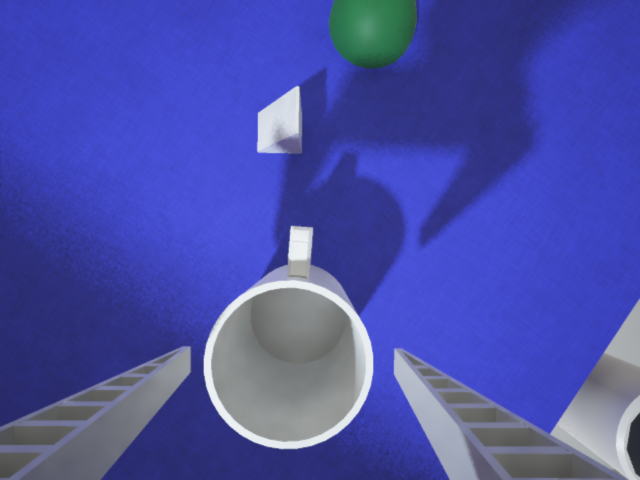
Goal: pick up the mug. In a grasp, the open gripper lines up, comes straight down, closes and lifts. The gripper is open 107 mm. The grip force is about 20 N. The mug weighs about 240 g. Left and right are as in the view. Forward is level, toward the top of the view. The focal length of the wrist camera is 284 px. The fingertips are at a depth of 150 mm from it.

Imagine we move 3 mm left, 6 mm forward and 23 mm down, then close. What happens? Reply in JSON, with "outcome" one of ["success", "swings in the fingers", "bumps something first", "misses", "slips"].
{"outcome": "success"}

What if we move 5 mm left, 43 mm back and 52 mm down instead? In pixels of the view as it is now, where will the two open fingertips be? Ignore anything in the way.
[215, 389] and [366, 390]

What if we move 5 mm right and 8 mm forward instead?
[199, 344] and [403, 346]
